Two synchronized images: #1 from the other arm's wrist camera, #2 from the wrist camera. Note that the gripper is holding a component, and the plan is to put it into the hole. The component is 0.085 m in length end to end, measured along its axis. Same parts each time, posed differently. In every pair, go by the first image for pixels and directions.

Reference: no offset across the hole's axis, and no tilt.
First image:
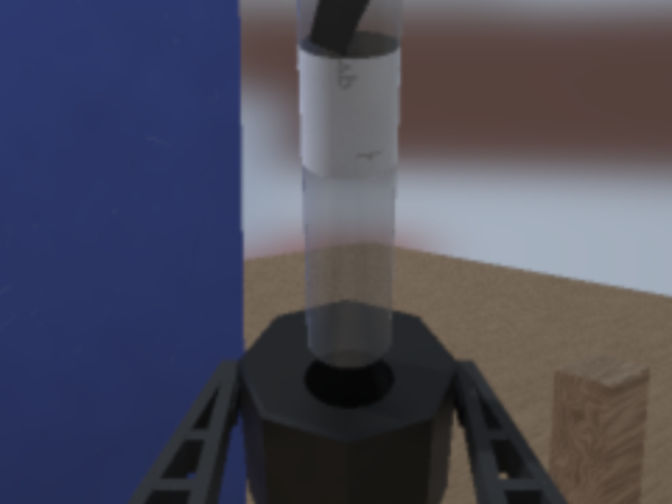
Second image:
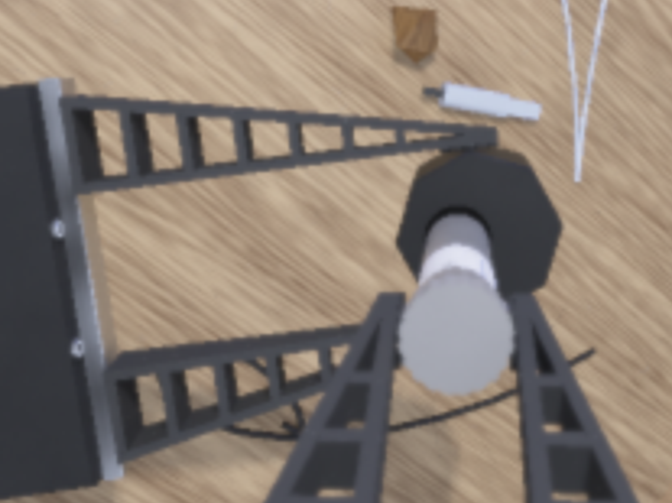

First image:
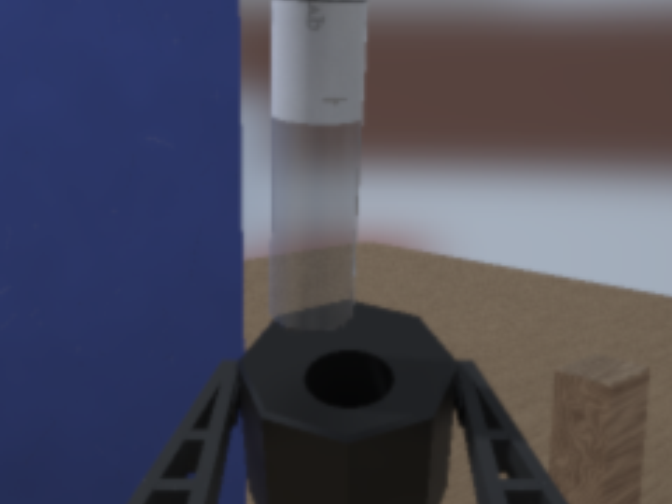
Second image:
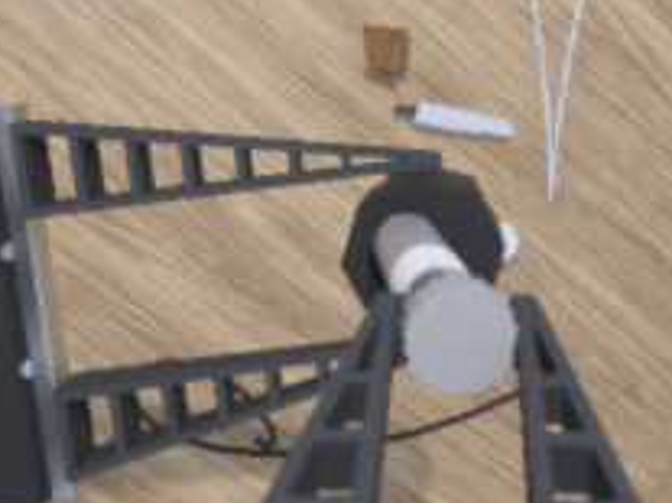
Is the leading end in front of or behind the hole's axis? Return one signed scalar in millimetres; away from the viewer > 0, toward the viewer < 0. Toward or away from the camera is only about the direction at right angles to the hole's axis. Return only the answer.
3
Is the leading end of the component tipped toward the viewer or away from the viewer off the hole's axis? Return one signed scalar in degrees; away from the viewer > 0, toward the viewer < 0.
-10
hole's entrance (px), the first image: (349, 377)
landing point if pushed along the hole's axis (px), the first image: (313, 369)
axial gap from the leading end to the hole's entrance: 14 mm

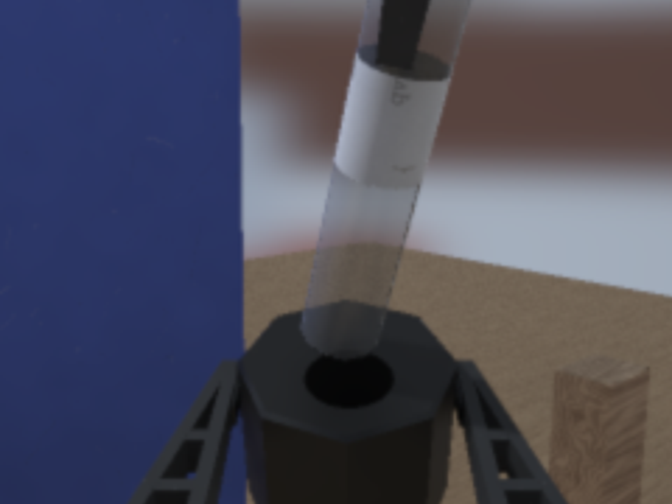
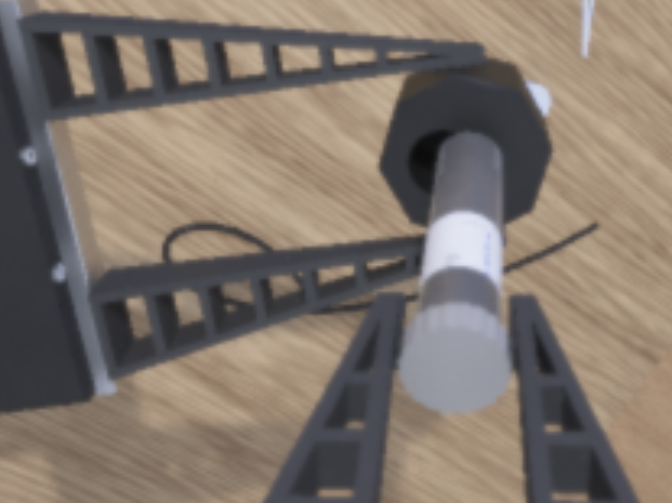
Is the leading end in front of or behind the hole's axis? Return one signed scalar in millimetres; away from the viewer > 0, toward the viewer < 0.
8
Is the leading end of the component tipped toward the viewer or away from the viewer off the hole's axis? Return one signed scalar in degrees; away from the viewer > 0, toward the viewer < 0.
3
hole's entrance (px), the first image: (349, 377)
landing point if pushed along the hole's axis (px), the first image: (339, 354)
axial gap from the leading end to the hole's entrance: 5 mm

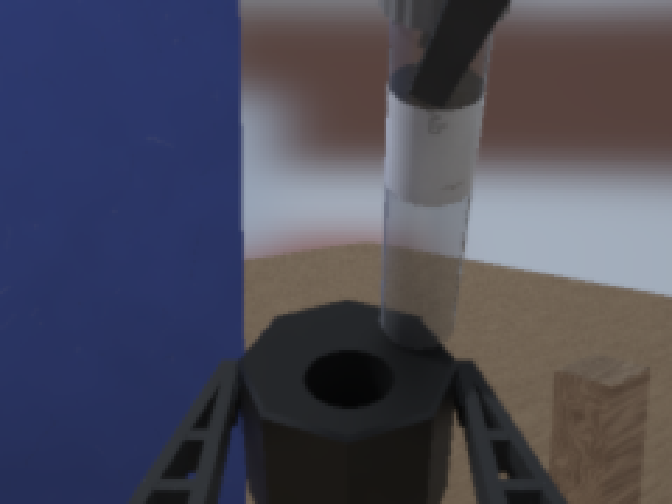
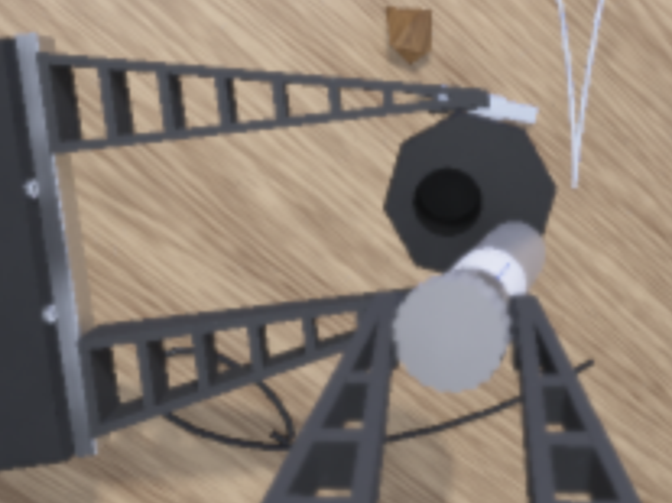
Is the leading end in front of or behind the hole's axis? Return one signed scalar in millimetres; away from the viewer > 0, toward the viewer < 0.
18
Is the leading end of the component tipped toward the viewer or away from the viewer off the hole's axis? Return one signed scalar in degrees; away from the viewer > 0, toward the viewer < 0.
12
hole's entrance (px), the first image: (349, 377)
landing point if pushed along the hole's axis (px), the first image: (416, 329)
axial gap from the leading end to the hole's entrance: 2 mm

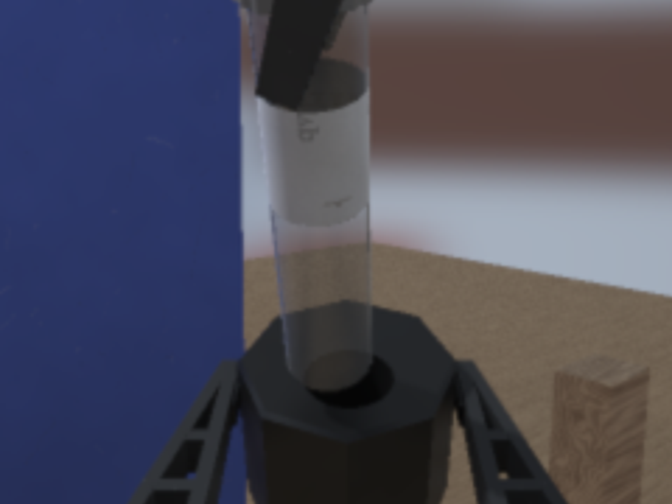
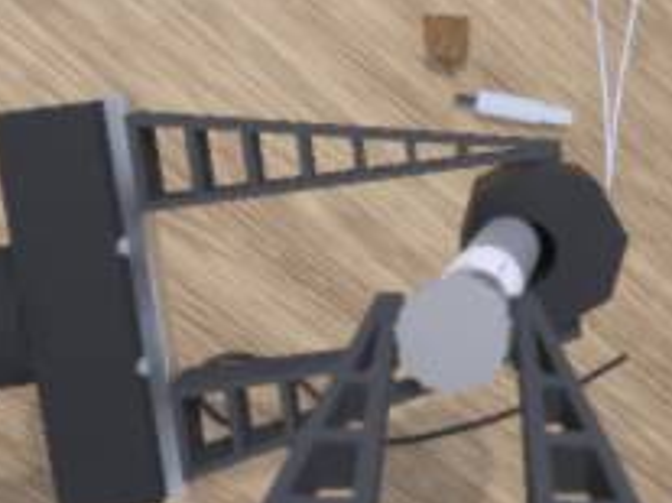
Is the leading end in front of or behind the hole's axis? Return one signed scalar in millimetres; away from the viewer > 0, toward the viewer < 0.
-4
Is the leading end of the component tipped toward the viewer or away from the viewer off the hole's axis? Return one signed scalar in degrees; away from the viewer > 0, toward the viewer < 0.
10
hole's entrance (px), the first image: (349, 377)
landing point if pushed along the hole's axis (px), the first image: (329, 391)
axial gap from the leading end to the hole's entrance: 8 mm

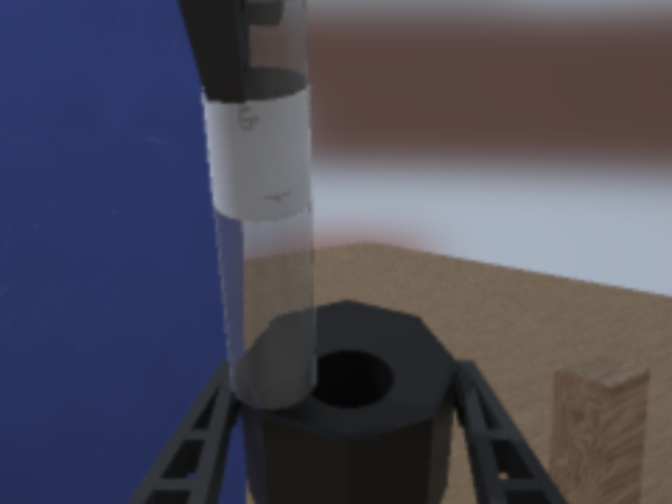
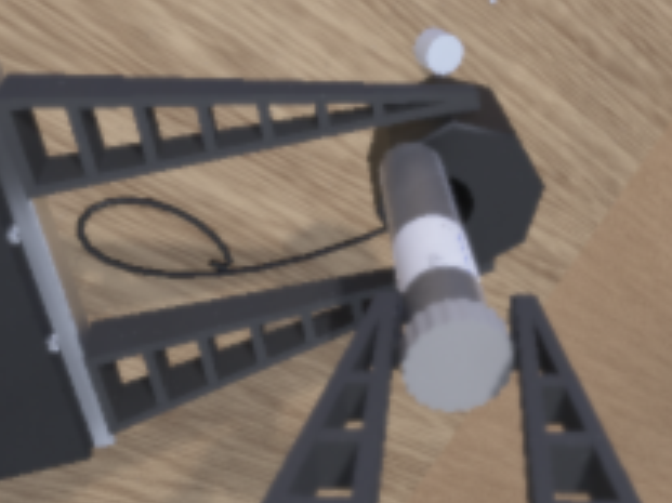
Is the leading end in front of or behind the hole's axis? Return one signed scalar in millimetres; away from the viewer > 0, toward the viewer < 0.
-6
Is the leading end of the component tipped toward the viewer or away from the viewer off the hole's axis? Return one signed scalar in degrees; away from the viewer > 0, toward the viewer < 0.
0
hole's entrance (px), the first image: (349, 377)
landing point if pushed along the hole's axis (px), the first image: (275, 400)
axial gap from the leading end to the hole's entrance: 5 mm
